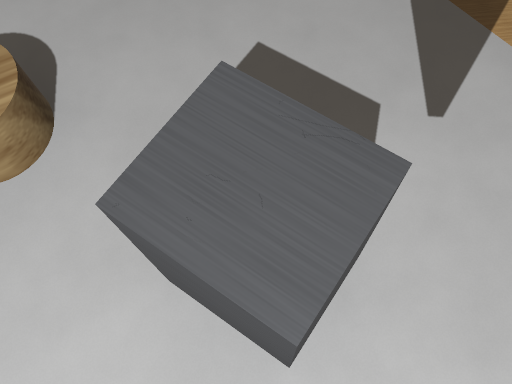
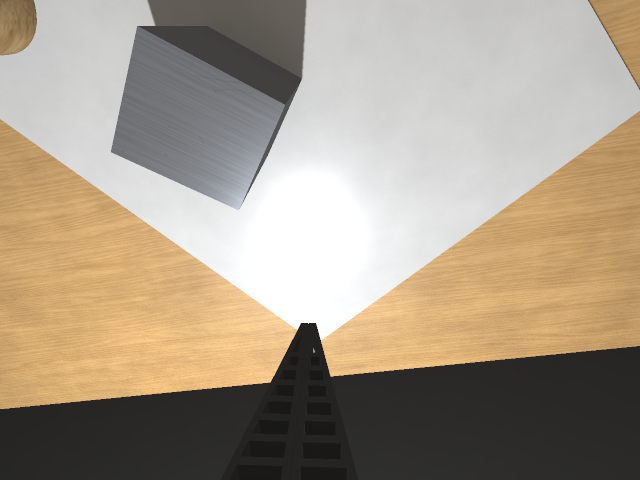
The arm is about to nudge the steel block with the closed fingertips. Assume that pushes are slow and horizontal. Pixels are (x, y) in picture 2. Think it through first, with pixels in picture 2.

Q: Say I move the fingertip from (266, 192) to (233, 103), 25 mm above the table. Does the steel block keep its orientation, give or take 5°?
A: Center of mass: (221, 109)
Looking along the push, its line passes 1 mm right of the center of mass.
The fingertip meets that side 42° from head-on, so it slides along it, and the force ends up right of the center of mass.
That turns it counterclockwise.
Answer: No
